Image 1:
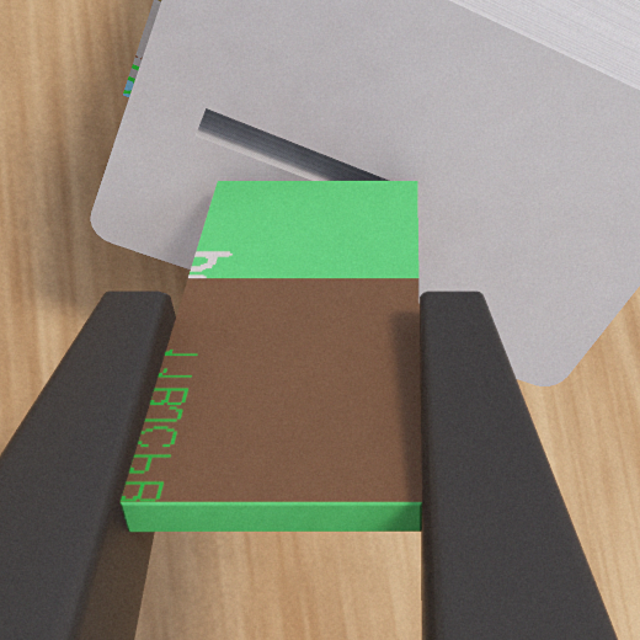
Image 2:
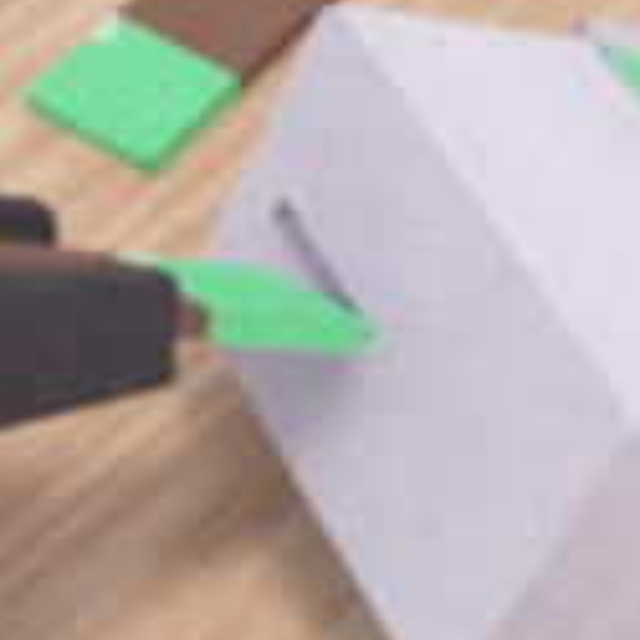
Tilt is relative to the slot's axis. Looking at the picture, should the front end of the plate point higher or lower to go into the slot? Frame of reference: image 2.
higher
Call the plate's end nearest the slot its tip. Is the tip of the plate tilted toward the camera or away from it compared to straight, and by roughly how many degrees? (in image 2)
Toward the camera, 3°
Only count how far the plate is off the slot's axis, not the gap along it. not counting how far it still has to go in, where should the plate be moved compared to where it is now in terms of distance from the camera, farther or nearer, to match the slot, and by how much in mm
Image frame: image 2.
farther, 2 mm
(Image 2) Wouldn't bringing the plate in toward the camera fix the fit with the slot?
No
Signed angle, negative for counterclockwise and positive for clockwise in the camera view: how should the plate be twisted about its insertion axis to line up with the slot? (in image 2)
26°
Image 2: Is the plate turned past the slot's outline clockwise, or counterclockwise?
counterclockwise
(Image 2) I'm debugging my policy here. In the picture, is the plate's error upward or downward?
Downward
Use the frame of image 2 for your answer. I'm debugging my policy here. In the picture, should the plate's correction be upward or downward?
Upward
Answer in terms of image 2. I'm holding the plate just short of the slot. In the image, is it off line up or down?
down
